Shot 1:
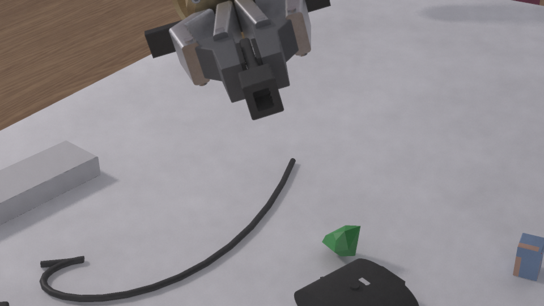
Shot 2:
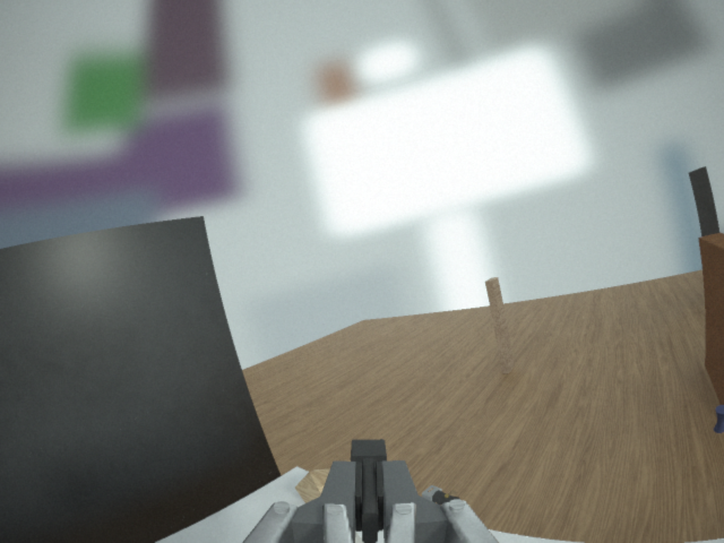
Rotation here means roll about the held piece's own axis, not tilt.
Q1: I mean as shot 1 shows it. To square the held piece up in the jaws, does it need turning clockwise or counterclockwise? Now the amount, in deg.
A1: Clockwise, 1°
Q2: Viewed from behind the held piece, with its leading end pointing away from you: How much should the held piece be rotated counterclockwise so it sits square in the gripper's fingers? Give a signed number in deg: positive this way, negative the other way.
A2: +1
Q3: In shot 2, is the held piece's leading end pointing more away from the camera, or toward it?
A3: Away
